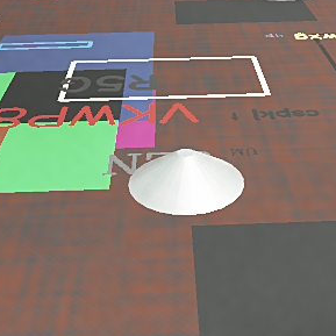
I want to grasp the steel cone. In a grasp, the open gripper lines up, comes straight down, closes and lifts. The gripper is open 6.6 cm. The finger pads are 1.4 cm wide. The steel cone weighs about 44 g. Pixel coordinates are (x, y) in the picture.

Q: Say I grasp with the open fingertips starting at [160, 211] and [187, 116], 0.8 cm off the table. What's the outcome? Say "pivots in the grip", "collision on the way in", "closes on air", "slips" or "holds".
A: slips
